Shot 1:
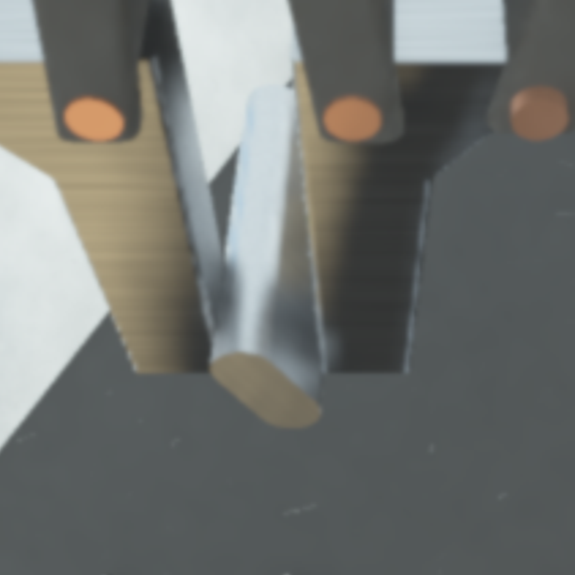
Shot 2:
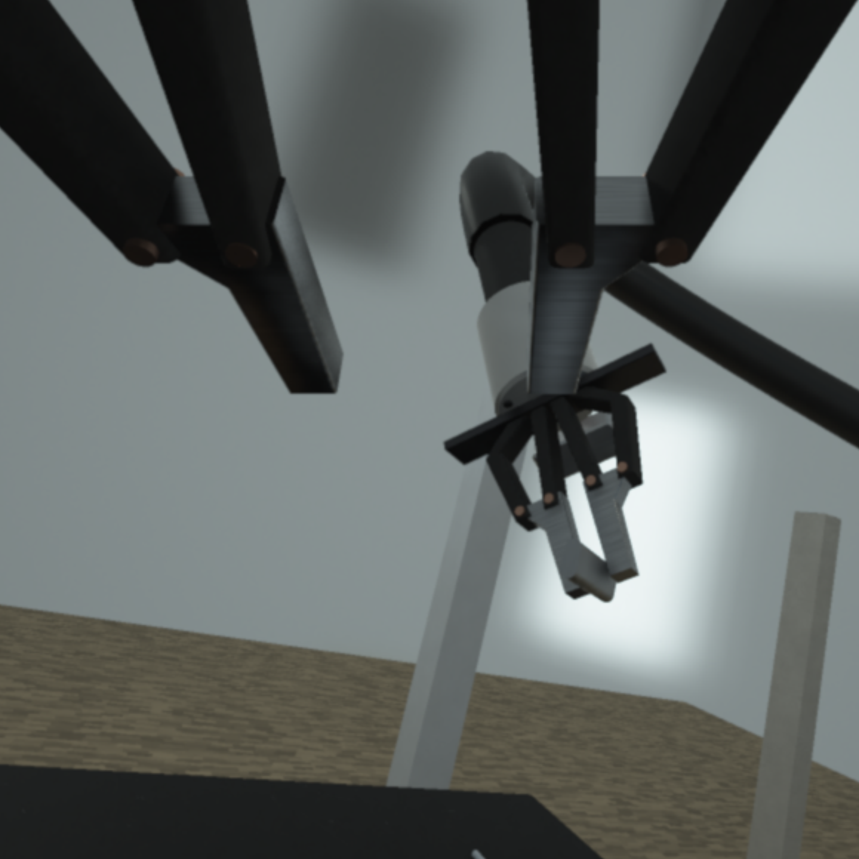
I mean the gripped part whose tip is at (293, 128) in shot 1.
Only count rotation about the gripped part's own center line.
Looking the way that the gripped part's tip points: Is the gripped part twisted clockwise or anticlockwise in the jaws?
Anticlockwise

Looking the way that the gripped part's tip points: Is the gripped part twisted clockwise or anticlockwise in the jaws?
Anticlockwise
